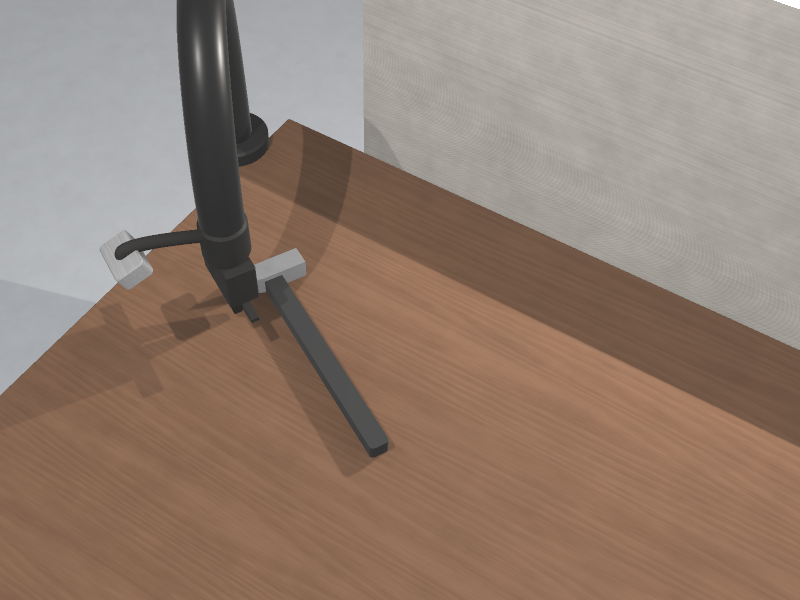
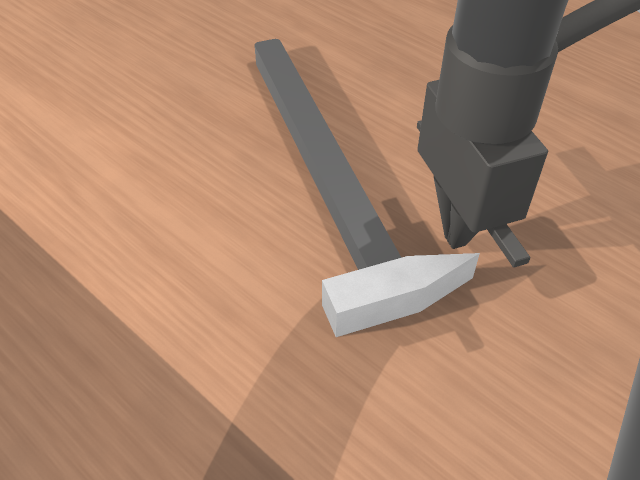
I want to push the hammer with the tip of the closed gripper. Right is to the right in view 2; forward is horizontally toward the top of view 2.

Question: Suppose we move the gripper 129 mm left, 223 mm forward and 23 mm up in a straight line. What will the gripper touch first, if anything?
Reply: Nothing
